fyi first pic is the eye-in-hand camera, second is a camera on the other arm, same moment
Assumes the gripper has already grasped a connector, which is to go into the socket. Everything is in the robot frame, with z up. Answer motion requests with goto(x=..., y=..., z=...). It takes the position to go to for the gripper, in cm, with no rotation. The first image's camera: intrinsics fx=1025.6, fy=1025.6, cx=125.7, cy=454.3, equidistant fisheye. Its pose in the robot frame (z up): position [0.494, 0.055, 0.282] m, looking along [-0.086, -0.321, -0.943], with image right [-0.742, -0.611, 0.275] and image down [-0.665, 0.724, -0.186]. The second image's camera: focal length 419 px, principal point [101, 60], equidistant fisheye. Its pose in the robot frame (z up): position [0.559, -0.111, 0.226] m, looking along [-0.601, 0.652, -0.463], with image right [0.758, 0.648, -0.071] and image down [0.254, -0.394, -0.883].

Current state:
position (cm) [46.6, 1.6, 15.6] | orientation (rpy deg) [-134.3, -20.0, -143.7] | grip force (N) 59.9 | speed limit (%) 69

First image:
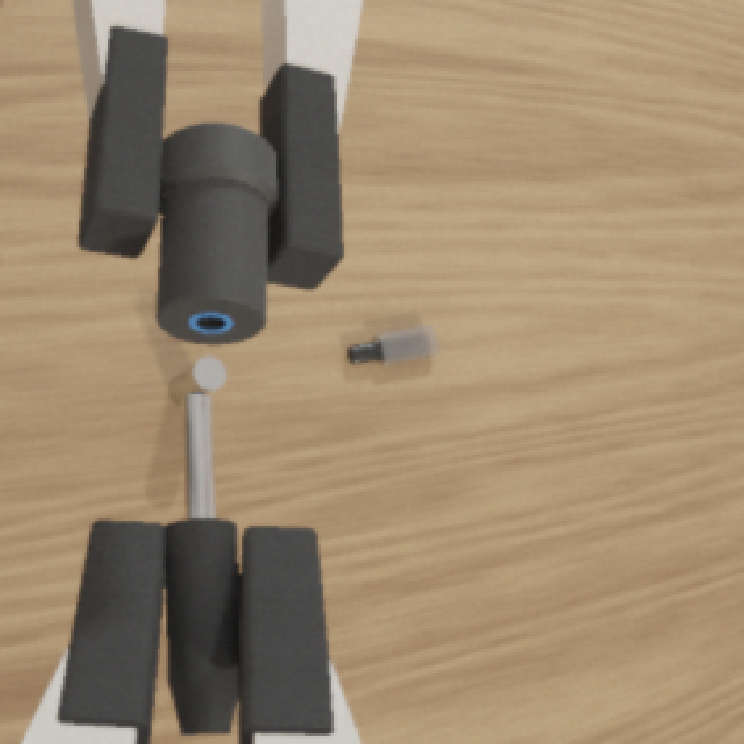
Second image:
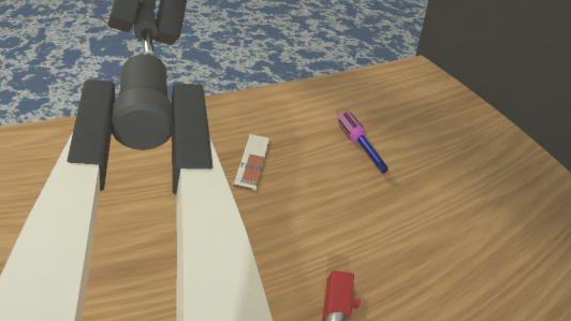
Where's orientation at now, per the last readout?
[-134.3, -20.0, -143.7]
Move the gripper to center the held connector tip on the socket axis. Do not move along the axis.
goto(x=46.5, y=1.5, z=15.7)
